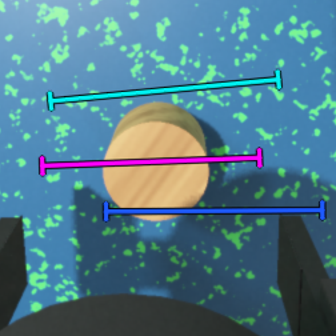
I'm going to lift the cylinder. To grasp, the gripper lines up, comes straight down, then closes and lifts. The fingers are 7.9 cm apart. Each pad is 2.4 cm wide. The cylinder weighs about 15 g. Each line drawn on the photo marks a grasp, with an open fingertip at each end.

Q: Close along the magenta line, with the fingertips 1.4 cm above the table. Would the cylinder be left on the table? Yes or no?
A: No
